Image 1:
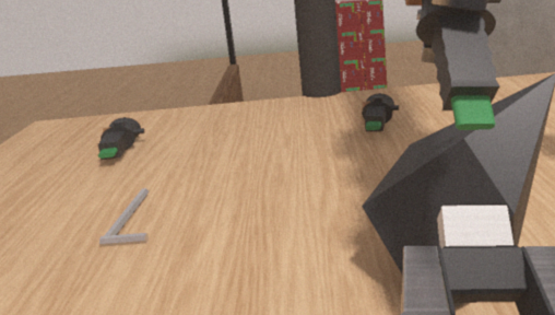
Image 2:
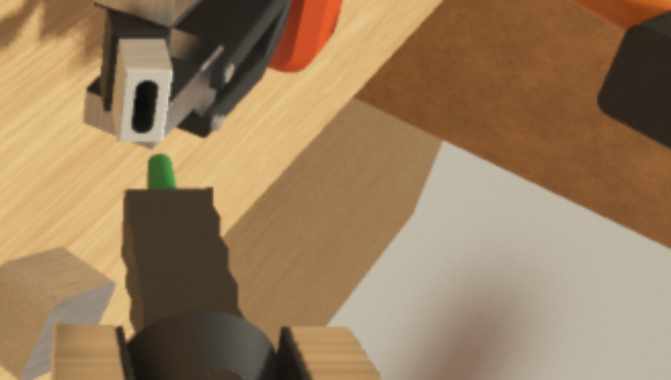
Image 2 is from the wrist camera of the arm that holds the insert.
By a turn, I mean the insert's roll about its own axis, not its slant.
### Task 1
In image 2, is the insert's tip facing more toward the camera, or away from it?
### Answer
Away

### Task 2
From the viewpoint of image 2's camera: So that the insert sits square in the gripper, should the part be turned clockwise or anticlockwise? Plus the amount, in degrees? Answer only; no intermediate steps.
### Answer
Clockwise, 4 deg
